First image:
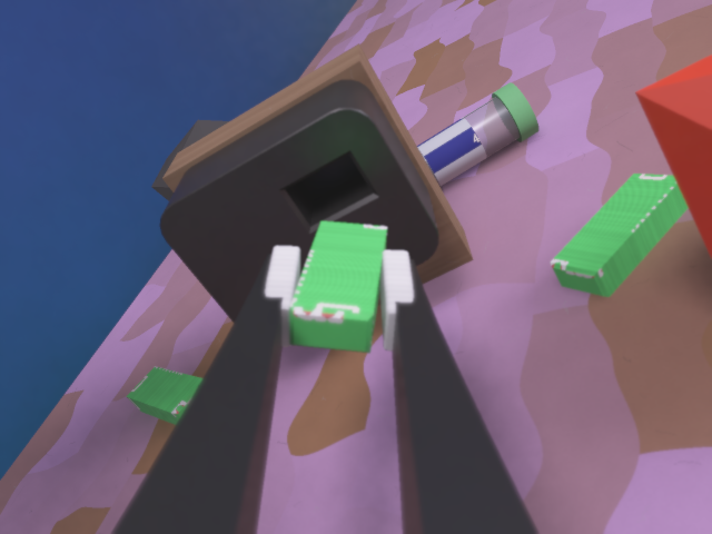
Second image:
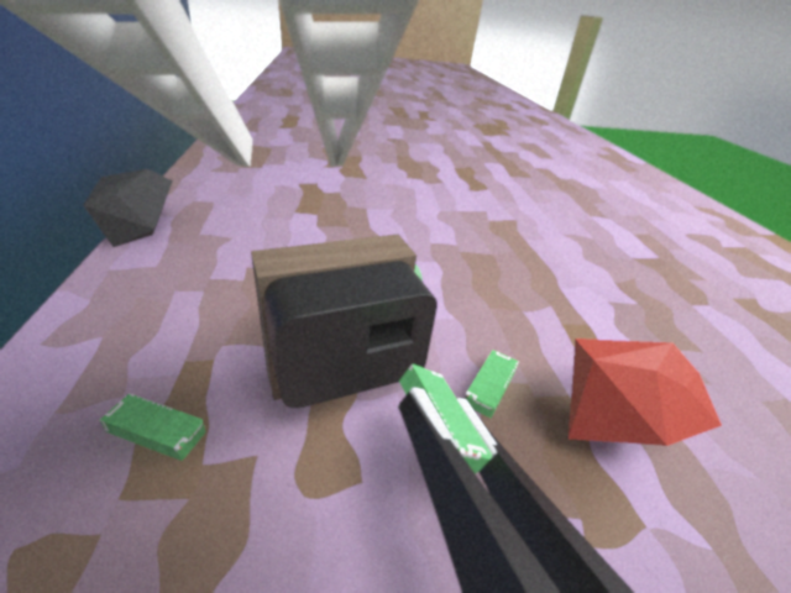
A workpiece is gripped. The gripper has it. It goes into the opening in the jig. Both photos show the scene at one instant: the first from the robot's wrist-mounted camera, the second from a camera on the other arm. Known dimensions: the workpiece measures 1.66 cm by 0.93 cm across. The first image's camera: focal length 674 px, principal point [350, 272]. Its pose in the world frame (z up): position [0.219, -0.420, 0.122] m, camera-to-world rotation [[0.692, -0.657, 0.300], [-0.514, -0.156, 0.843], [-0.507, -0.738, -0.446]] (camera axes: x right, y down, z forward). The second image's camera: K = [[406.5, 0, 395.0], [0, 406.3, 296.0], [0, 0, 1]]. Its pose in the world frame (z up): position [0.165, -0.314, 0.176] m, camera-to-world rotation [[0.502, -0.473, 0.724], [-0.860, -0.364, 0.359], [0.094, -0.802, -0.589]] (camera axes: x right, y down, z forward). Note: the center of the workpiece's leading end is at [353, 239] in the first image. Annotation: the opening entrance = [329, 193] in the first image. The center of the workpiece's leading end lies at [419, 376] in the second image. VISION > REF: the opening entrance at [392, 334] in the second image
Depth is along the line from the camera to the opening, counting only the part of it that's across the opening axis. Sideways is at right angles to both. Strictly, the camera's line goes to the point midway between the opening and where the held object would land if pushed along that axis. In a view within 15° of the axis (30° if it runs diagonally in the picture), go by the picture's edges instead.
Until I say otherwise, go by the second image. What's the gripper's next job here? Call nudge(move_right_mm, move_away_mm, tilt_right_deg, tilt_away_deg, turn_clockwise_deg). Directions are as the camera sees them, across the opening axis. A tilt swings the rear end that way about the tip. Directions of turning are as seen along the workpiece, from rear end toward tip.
nudge(-1.0, -7.4, 1, 7, -33)

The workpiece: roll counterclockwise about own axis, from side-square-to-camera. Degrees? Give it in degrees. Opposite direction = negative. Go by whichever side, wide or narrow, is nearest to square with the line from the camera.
31
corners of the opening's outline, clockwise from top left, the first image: [284, 191], [348, 155], [373, 195], [310, 228]
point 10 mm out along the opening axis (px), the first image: [328, 209]
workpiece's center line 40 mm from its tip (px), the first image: [332, 324]
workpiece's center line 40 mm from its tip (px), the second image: [464, 455]
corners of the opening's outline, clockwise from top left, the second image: [370, 327], [415, 318], [411, 341], [368, 351]
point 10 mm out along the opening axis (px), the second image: [401, 350]
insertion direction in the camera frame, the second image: [-0.39, -0.57, 0.72]
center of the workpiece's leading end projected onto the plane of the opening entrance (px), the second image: [399, 343]
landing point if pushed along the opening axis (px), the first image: [353, 203]
